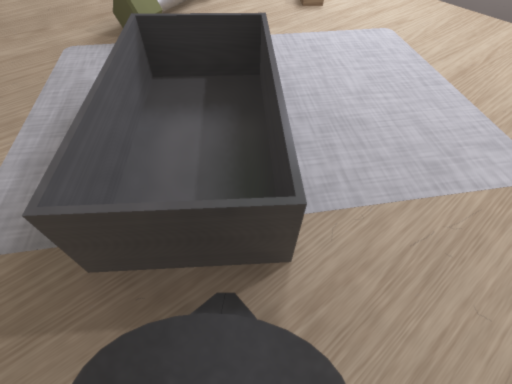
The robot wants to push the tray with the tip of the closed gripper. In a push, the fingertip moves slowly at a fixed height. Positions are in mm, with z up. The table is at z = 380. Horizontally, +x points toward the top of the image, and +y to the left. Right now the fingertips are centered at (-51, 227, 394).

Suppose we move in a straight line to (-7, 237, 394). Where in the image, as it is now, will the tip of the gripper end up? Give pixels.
(215, 225)

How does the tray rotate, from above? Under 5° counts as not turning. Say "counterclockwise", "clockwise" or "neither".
neither

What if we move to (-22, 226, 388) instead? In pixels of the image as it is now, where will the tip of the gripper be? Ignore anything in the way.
(233, 255)

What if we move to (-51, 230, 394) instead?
(221, 308)

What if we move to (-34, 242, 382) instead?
(201, 281)
